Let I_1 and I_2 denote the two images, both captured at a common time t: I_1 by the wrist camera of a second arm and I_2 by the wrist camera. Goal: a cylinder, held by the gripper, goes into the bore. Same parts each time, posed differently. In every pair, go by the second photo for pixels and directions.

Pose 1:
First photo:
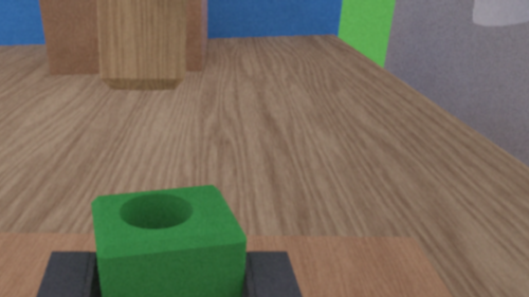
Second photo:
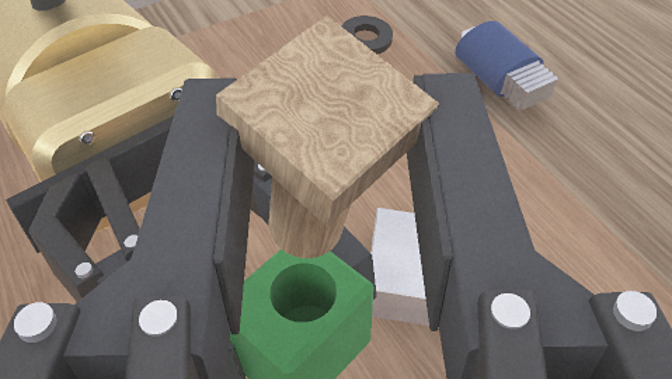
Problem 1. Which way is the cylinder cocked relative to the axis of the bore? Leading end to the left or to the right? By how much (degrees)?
6 degrees left
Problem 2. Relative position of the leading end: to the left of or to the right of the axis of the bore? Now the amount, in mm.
2 mm right
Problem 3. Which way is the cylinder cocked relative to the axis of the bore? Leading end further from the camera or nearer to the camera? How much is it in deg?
13 degrees further
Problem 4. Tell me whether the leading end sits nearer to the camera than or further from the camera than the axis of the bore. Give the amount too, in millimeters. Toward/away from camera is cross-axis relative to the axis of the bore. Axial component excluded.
0 mm
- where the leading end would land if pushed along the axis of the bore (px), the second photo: [309, 290]

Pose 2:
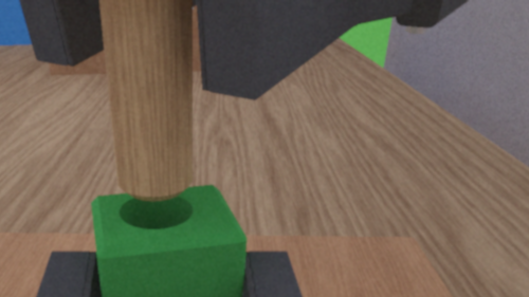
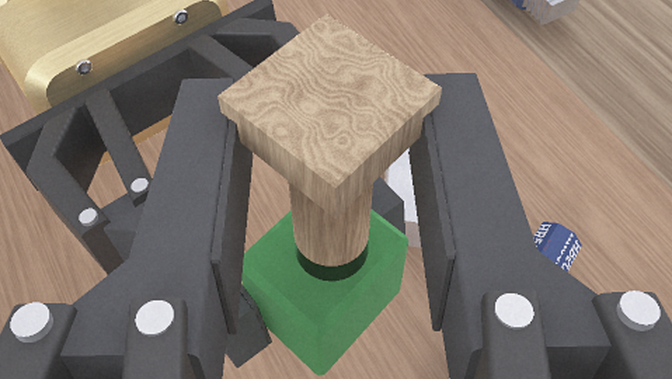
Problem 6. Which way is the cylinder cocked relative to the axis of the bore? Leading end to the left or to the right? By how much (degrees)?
0 degrees
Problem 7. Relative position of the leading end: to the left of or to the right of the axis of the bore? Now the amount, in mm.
0 mm
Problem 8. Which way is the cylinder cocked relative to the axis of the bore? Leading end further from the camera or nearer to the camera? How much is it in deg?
0 degrees
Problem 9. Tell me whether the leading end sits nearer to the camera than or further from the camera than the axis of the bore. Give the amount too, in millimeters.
0 mm
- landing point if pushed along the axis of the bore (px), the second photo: [331, 246]

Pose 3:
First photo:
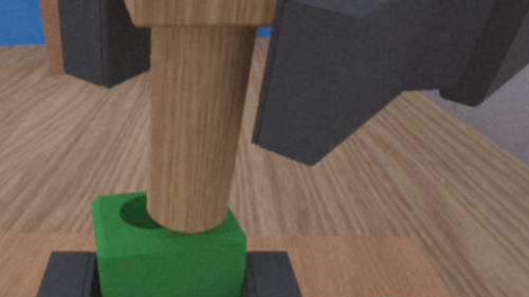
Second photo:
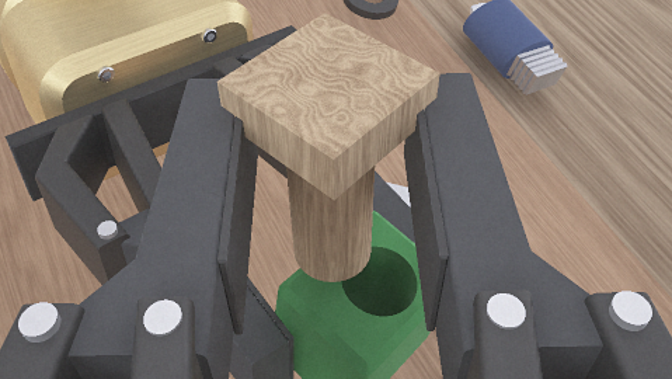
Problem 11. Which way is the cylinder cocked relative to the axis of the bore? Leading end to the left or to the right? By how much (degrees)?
9 degrees right
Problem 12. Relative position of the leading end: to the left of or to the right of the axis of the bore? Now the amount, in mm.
11 mm left
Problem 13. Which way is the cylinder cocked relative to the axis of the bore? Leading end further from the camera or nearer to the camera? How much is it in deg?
1 degree nearer
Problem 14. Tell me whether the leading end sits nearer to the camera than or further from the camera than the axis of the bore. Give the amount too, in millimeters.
0 mm
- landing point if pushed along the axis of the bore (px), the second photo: [330, 262]
